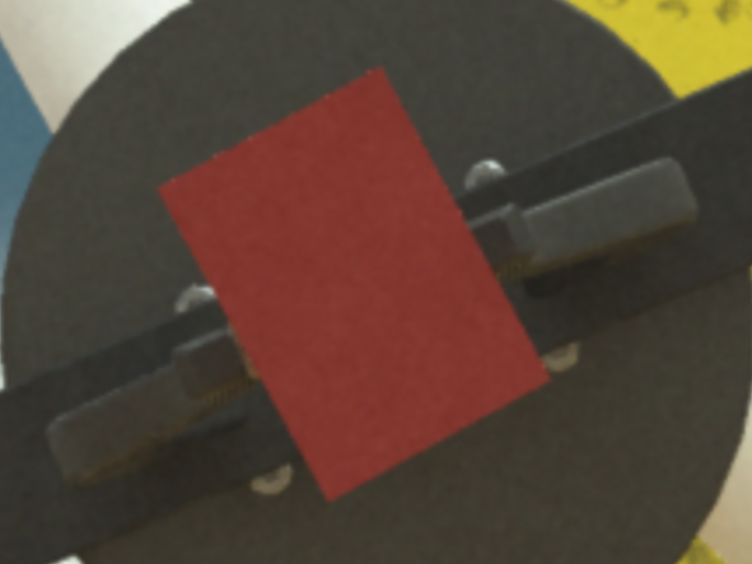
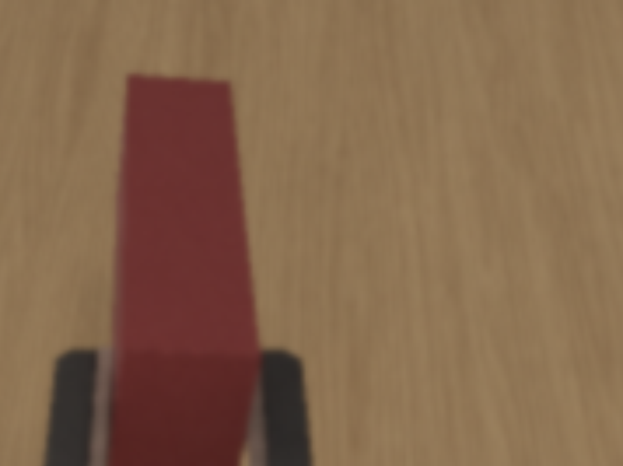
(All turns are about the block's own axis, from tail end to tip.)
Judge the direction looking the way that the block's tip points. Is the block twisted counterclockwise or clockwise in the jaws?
Clockwise
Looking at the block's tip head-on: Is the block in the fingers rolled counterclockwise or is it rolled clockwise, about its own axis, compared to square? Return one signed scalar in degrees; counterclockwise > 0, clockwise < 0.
5
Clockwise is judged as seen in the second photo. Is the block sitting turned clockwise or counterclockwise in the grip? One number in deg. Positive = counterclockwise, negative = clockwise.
-5
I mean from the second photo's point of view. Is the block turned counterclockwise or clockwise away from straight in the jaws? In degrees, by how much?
5° clockwise
